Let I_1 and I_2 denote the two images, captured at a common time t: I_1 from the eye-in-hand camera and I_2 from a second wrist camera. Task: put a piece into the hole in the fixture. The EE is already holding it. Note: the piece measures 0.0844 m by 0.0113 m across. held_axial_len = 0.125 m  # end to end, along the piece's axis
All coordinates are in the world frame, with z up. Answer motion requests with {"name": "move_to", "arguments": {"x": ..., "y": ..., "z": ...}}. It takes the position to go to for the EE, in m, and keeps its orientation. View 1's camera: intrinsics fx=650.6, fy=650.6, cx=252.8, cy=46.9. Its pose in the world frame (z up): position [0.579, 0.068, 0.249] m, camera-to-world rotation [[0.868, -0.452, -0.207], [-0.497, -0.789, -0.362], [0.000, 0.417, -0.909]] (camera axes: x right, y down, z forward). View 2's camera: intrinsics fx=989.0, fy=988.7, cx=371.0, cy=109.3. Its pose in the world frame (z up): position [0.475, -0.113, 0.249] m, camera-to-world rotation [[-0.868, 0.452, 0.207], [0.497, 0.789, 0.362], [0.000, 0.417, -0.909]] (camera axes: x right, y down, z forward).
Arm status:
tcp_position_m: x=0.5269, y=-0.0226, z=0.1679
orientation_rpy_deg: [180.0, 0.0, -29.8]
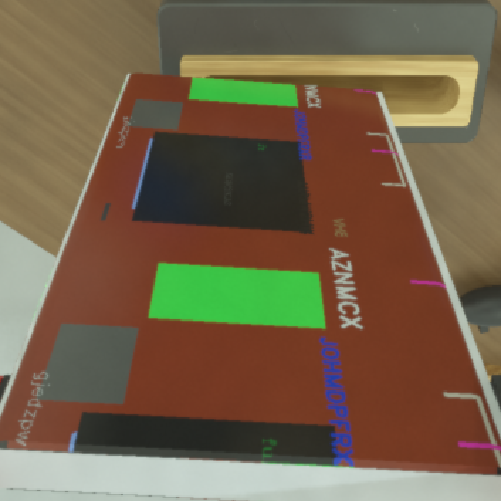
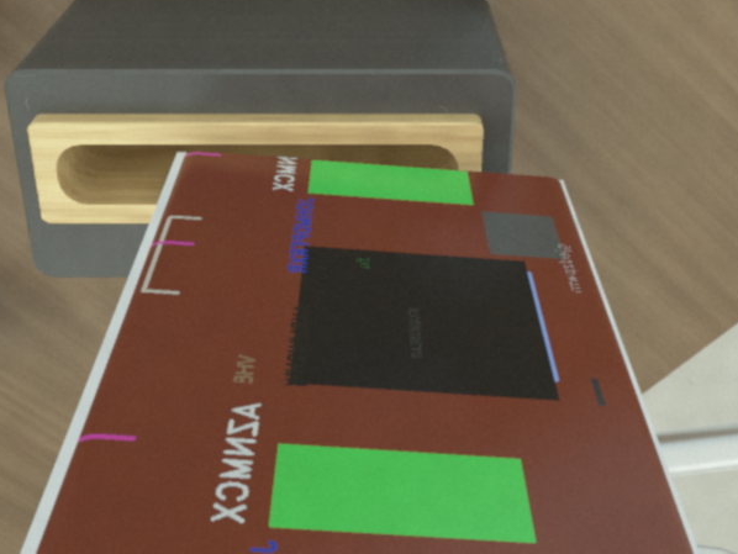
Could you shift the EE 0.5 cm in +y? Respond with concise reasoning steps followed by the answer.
Now at x=0.5269, y=-0.0226, z=0.1679
Move by x=0.0000, y=0.0050, z=0.0000
x: 0.5269 + 0.0000 = 0.5269
y: -0.0226 + 0.0050 = -0.0176
z: 0.1679 + 0.0000 = 0.1679
Answer: {"name": "move_to", "arguments": {"x": 0.5269, "y": -0.0176, "z": 0.1679}}
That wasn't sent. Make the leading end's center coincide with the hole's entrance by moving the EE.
{"name": "move_to", "arguments": {"x": 0.5481, "y": -0.0361, "z": 0.1653}}
